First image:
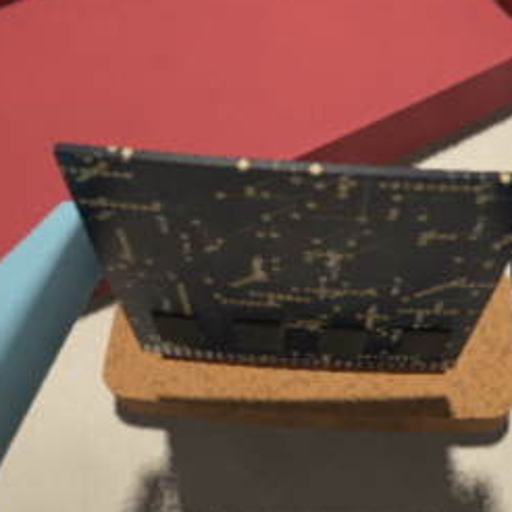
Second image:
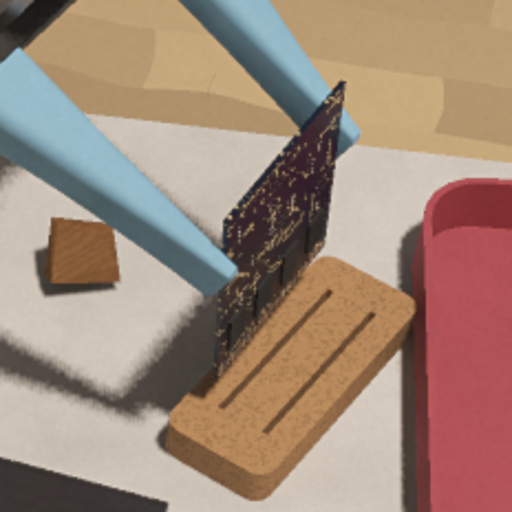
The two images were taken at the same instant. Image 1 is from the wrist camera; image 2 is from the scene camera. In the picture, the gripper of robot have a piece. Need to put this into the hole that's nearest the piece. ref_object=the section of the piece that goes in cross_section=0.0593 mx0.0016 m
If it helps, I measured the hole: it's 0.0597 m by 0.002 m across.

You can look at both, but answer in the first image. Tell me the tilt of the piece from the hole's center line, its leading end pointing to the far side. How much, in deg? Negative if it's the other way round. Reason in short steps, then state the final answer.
If it were straight, the piece would be seen about 21° from end-on
It's seen about 19° from end-on
Its top leans 21 - 19 = 2° to the near side, so its leading end points to the far side
Answer: 2
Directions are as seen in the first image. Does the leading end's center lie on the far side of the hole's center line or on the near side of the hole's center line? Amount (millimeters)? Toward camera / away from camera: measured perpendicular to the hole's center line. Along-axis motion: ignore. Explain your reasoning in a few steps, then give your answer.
The first image: leading end at (296, 361), hole at (300, 365)
The second image: leading end at (269, 310), hole at (277, 347)
Let g be the gap along the axis, d the offset away from the first image's camera, and s the offset to the right in the first image
s ≈ -0.4 mm
In the first image it looks 1.0 mm out along the axis: 0.34 g + 0.94 d = 1.0
In the second image it looks 10.1 mm out along the axis: 0.68 g - 0.07 d - 0.73 s = 10.1
Solving: g = 14.0 mm, d = -4.0 mm
Answer: 4.0 mm to the near side
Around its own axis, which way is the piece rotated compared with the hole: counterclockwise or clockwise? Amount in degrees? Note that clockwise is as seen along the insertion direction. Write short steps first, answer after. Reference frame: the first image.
Across its leading end, its midline runs from (147, 348) to (447, 366)
Matched to the hole, that would run from (148, 344) to (447, 370)
So it's rolled about 2° counterclockwise
Answer: 2° counterclockwise
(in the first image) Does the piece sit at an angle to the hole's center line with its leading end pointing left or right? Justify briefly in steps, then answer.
Leading end at (296, 361)
50 mm back along its center line: (298, 238)
If it were straight, that would be at (260, 236)
The difference has a component of 35.0 px right
At about 7.42 px/mm, that's 35.0 / 7.42 = 4.7 mm
Its top leans asin(4.7 / 50) = 5° that way, so its leading end points left
Answer: Left
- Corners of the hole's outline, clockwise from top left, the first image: (165, 350), (442, 365), (442, 374), (163, 359)
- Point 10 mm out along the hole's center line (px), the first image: (295, 349)
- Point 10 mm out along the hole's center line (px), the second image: (281, 324)
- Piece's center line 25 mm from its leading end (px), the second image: (275, 254)
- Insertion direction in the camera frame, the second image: [-0.04, 0.58, 0.81]
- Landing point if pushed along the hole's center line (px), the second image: (264, 343)
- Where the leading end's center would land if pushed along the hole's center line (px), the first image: (303, 383)
